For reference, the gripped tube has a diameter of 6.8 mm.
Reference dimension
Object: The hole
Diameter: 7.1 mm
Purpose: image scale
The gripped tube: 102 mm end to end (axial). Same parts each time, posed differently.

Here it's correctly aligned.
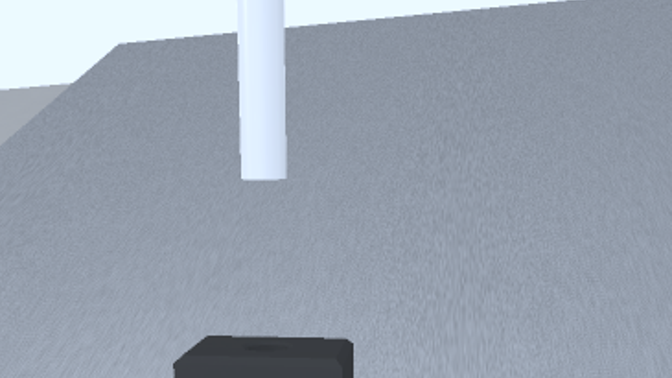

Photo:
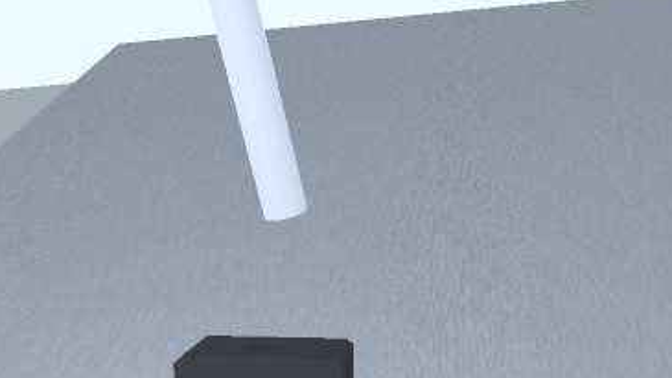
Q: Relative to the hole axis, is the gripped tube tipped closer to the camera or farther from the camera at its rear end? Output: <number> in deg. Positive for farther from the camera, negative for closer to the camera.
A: -11
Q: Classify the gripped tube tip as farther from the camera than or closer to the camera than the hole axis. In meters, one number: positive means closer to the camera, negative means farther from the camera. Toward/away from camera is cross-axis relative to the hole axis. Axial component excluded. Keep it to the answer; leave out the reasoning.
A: -0.0035
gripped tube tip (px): [286, 212]

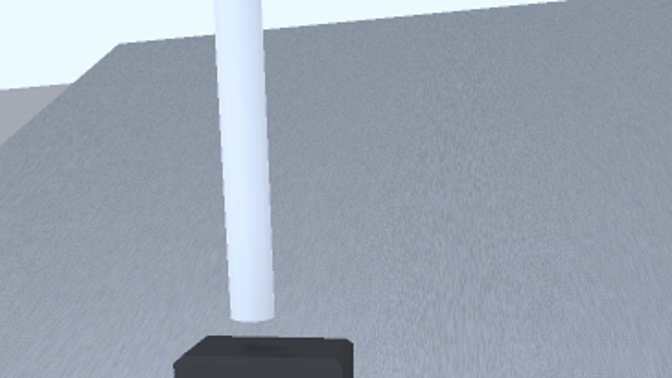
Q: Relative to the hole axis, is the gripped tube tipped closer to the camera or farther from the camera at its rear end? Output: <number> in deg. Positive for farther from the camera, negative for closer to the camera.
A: -3
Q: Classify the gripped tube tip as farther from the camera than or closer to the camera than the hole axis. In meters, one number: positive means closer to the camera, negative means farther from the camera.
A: 0.0011
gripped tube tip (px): [252, 316]

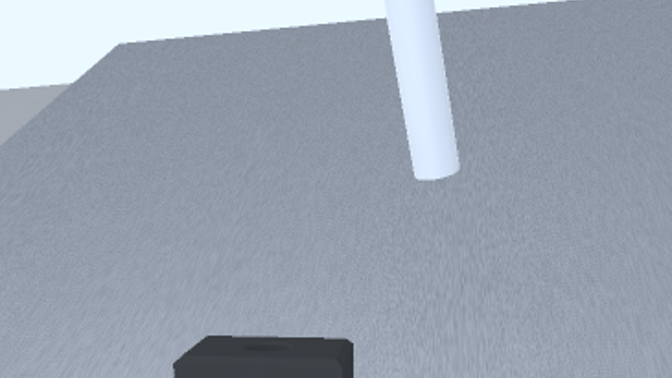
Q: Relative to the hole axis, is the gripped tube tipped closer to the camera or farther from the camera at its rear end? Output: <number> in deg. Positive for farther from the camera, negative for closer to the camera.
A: -15
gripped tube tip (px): [437, 171]

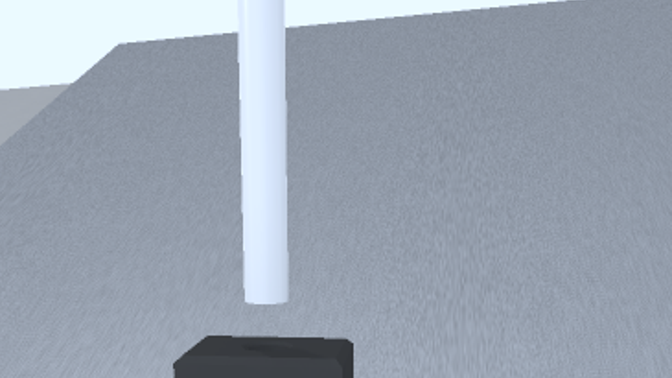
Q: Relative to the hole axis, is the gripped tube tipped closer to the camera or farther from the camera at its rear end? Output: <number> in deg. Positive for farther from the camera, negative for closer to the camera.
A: 0
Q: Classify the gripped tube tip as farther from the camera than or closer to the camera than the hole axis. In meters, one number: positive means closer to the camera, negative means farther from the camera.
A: 0.0000
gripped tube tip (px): [266, 300]

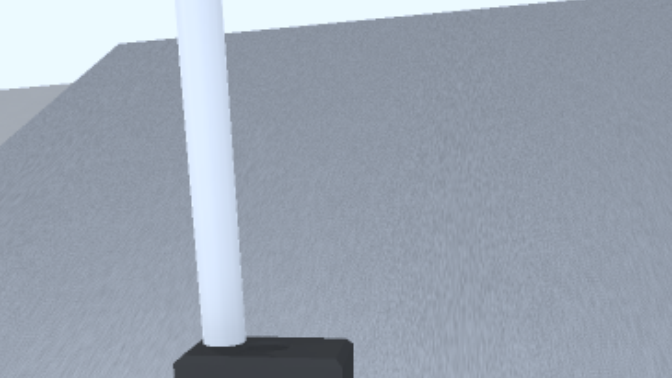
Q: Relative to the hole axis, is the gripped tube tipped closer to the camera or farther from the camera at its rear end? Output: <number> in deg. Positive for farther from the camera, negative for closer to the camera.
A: -3
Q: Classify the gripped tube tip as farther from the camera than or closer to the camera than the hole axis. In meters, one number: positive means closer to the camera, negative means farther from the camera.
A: -0.0025
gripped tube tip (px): [224, 341]

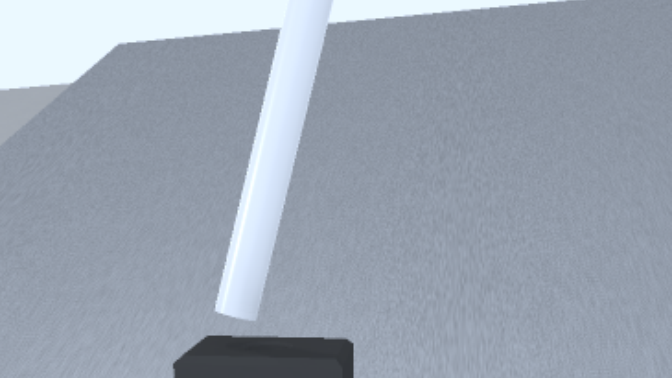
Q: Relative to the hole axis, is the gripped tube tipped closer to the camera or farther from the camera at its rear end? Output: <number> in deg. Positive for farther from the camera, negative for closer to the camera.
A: 5
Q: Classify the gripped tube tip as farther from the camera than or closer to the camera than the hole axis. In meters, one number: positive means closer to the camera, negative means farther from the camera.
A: -0.0039
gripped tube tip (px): [235, 315]

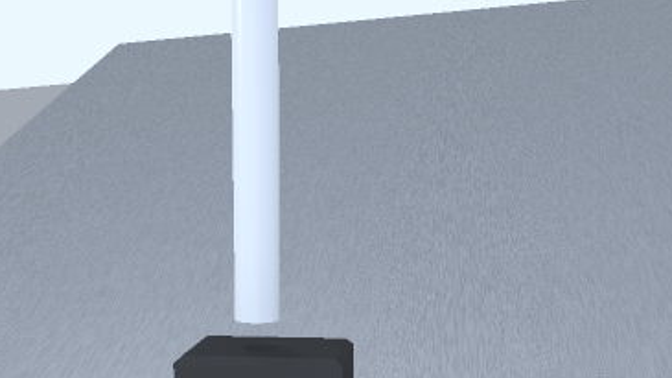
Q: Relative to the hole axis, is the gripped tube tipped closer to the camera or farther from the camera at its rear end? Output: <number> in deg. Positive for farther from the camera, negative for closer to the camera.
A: 1
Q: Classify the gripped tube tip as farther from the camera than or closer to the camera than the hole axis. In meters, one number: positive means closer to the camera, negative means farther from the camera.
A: 0.0013
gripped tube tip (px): [257, 319]
